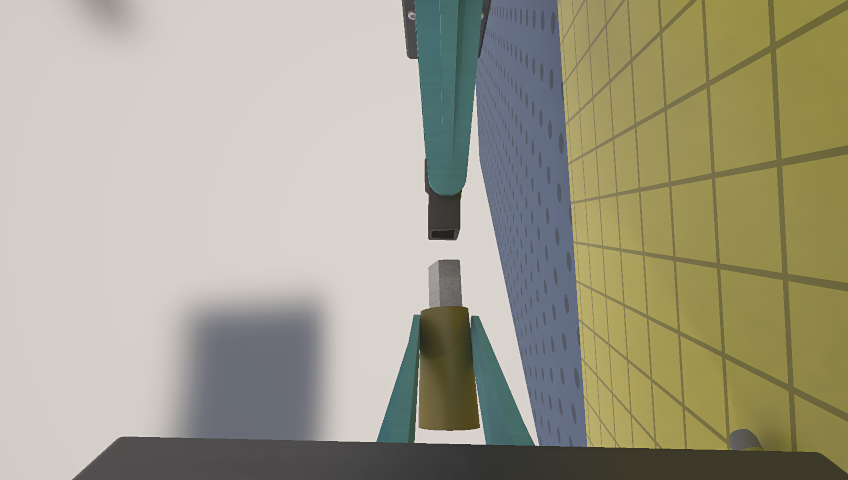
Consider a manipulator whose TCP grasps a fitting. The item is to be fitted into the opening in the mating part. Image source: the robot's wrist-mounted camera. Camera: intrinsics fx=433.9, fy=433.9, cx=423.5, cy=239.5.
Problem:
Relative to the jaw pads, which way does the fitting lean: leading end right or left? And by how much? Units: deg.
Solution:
Left, 2.5°
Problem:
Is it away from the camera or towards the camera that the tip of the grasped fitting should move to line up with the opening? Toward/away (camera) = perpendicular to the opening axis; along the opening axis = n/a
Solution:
Towards
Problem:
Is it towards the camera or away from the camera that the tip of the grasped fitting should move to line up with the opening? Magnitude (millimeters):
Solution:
Towards, 5.8 mm
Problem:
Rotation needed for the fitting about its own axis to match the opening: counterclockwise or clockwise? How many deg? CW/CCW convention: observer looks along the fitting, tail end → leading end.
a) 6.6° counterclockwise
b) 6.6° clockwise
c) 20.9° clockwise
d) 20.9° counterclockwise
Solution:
d
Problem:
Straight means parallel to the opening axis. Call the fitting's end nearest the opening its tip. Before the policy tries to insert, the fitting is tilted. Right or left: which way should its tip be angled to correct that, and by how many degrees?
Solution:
Right, 2.5 degrees
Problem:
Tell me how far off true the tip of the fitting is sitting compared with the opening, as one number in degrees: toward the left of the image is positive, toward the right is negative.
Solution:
2.5°
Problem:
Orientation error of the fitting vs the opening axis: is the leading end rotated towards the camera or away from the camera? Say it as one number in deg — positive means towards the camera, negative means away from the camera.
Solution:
-6.4
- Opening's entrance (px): (443, 234)
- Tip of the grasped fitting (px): (442, 263)
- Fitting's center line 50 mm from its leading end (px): (447, 403)
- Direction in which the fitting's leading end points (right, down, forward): [-0.02, -0.95, 0.31]
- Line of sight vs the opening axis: 77.6°
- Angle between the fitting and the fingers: 60.5°
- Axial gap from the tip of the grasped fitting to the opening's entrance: 10.1 mm
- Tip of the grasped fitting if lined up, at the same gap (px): (443, 261)
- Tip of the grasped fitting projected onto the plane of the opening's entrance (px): (442, 238)
